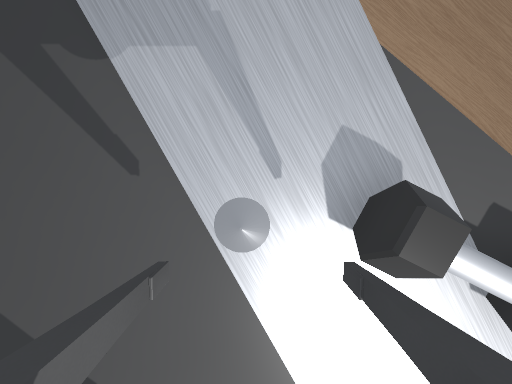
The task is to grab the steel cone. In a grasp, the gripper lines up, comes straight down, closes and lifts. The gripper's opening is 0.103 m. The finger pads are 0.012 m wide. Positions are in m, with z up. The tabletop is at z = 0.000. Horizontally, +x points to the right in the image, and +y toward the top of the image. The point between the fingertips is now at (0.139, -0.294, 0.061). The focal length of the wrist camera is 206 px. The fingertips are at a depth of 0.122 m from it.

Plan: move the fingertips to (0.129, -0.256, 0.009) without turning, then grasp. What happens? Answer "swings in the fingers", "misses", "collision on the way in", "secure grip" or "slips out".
misses

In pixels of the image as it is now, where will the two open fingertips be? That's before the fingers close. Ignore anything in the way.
(182, 197) and (306, 197)

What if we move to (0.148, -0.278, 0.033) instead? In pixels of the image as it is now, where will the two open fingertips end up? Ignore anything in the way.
(197, 231) and (339, 232)

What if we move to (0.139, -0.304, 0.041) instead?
(182, 271) and (330, 271)
